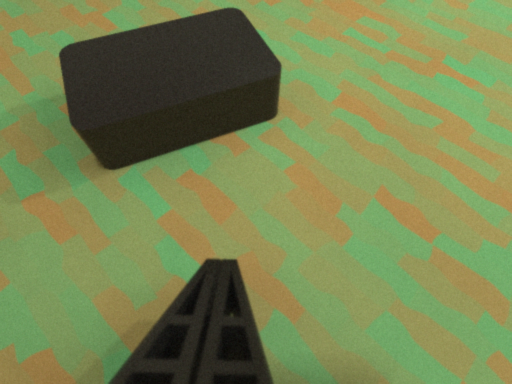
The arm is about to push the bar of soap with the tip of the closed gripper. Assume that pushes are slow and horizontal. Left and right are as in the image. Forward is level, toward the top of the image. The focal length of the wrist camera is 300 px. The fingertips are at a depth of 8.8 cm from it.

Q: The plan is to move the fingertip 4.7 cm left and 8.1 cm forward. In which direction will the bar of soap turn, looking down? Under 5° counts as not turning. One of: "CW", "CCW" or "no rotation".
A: CW
